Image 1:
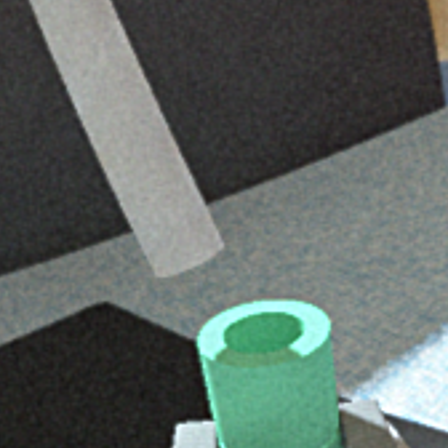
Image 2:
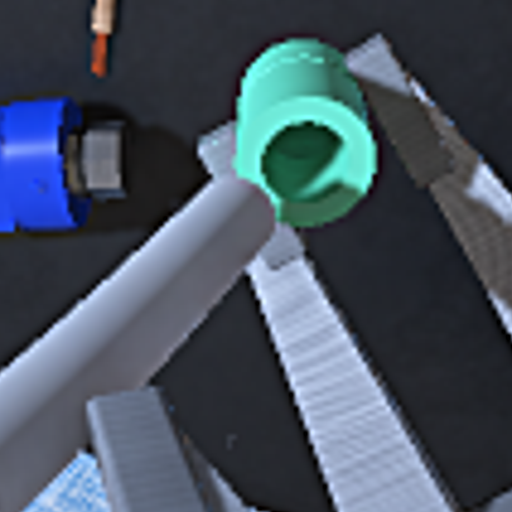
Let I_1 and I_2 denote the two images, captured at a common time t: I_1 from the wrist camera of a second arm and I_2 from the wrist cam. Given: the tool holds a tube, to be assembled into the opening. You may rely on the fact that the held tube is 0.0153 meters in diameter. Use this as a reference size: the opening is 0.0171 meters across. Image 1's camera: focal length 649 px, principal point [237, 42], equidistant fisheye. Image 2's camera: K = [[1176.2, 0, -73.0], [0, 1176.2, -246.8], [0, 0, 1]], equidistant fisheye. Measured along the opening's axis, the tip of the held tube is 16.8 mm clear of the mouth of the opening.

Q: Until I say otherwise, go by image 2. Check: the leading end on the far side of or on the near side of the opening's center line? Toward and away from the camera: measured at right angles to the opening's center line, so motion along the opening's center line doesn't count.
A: Far side

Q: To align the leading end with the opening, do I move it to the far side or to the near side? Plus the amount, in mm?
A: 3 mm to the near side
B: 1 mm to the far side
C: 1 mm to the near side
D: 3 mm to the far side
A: A

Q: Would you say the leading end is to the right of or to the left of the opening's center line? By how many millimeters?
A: Left, 13 mm

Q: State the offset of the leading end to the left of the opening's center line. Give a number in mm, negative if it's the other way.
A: 13

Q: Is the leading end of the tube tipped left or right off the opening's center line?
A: Right

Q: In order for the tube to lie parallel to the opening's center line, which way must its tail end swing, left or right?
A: Right
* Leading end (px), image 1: [190, 260]
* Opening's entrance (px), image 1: [263, 331]
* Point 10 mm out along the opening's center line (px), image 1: [257, 289]
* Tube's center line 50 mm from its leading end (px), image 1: [85, 36]
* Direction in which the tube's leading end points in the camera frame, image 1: [0.43, 0.90, -0.08]
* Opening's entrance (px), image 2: [305, 163]
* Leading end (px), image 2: [236, 214]
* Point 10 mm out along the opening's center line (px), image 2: [306, 183]
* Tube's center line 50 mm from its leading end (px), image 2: [107, 348]
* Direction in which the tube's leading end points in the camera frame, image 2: [0.58, -0.06, 0.81]
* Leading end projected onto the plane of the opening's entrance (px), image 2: [239, 179]
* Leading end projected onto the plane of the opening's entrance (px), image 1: [203, 330]

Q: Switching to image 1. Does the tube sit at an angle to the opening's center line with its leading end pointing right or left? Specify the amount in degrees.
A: Right, 16°

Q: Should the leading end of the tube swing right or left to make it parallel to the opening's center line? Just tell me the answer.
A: Left
